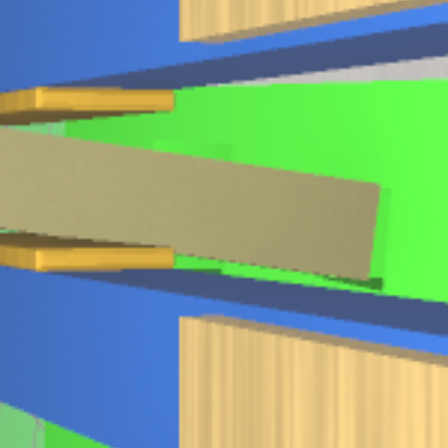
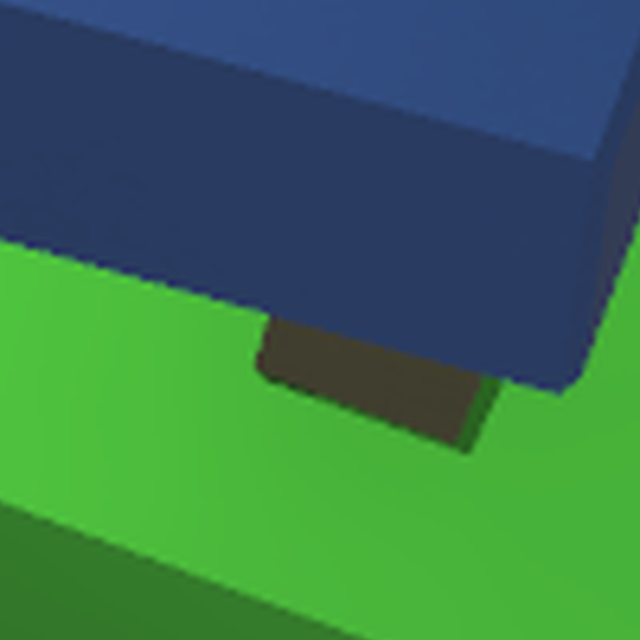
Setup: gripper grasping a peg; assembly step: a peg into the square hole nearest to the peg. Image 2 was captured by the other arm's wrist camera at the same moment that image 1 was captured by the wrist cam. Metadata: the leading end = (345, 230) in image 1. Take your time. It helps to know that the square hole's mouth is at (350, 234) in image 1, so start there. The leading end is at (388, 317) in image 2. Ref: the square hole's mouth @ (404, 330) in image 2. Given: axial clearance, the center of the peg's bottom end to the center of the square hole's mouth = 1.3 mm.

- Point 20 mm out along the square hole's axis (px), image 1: (192, 229)
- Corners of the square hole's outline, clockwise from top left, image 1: (320, 182), (391, 188), (382, 291), (312, 276)
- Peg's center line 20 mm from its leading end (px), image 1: (177, 206)
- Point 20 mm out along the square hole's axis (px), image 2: (442, 80)
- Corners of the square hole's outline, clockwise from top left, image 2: (341, 209), (549, 284), (469, 456), (257, 377)
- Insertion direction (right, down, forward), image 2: [-0.04, 0.47, 0.88]
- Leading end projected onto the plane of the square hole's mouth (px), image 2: (386, 332)
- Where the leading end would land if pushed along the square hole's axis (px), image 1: (355, 231)
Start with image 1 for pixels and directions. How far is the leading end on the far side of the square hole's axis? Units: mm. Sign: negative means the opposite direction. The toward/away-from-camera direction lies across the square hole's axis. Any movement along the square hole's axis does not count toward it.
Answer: -0.8
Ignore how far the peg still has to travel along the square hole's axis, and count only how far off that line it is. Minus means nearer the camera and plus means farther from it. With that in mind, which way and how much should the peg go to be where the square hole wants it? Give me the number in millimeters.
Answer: +0.8 mm
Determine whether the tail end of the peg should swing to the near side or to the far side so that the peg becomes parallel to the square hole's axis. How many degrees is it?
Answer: 7 degrees to the near side
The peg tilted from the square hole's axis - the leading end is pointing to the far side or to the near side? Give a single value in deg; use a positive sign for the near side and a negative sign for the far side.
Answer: 7
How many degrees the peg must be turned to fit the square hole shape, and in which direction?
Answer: 4° clockwise
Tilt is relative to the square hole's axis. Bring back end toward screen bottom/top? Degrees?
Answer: Toward screen bottom, 6°
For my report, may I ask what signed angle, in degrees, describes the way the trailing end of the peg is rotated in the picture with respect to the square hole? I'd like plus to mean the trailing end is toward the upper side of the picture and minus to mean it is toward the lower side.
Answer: +6°
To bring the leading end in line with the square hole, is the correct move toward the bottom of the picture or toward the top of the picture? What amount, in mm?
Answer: 0.4 mm down
